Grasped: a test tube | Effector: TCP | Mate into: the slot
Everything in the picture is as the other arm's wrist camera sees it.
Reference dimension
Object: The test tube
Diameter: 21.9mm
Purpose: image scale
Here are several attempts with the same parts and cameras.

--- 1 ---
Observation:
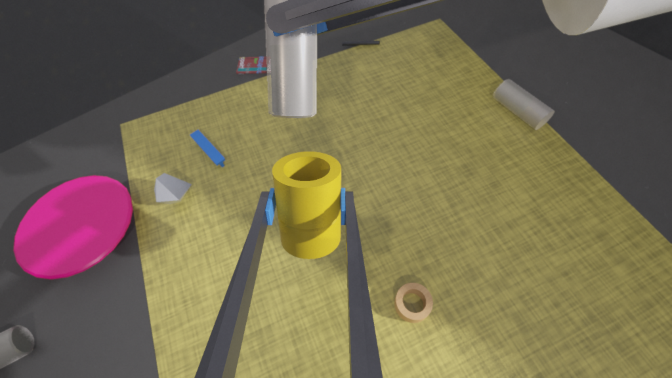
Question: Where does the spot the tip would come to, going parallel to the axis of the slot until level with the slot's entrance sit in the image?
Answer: x=296, y=160

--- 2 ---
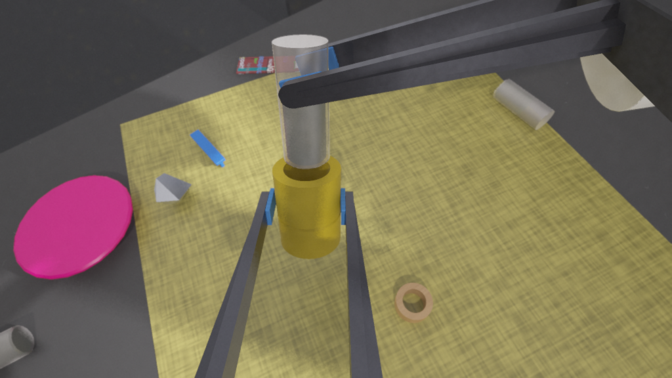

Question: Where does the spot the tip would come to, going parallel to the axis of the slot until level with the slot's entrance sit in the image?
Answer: x=307, y=168

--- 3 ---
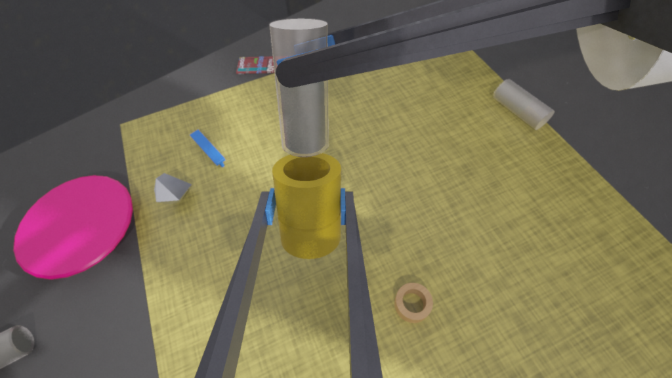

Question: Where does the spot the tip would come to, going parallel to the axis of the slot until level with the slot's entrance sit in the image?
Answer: x=306, y=168

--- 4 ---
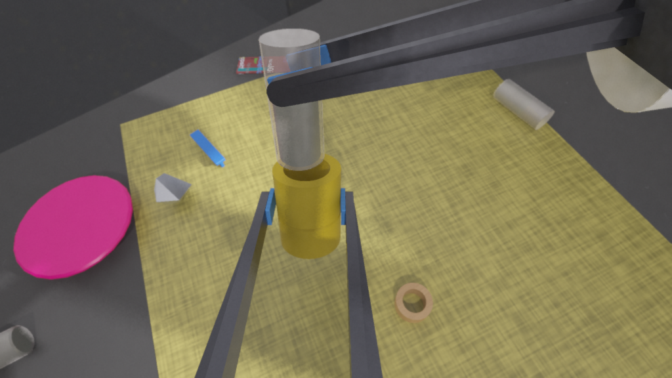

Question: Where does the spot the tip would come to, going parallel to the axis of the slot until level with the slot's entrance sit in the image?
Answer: x=301, y=174

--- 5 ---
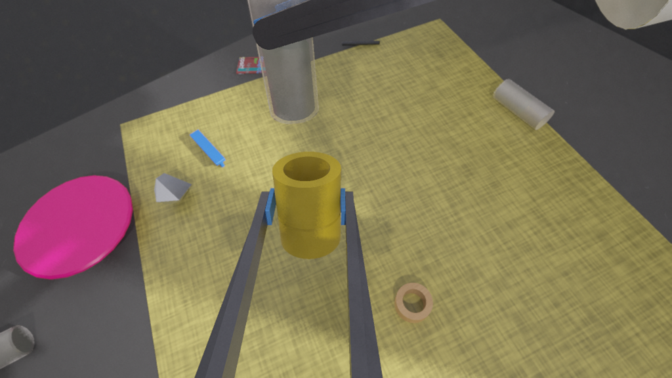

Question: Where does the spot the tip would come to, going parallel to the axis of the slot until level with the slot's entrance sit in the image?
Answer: x=298, y=163

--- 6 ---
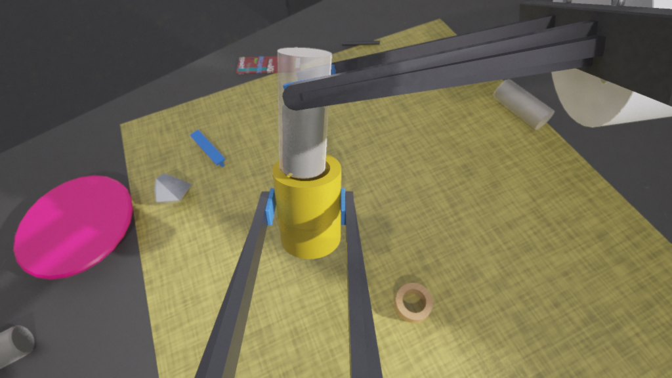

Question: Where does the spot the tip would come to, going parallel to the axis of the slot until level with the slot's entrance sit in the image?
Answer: x=302, y=170

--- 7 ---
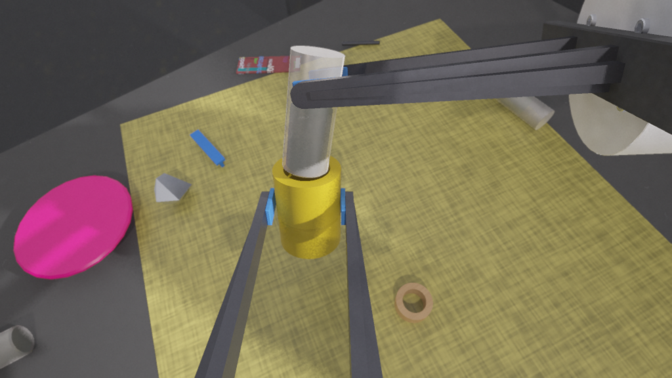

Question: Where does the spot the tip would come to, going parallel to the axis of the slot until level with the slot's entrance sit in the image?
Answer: x=305, y=171

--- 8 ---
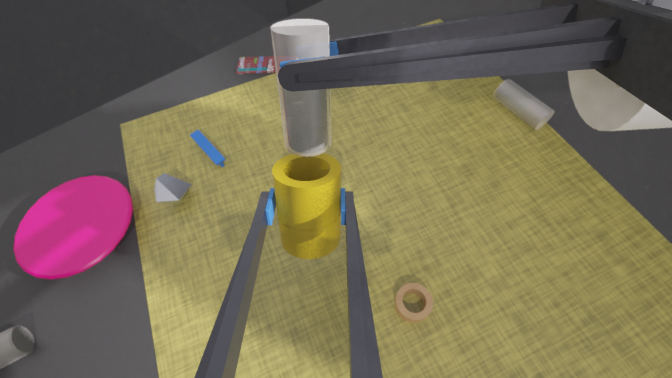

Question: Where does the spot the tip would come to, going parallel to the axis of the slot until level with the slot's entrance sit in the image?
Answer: x=309, y=165
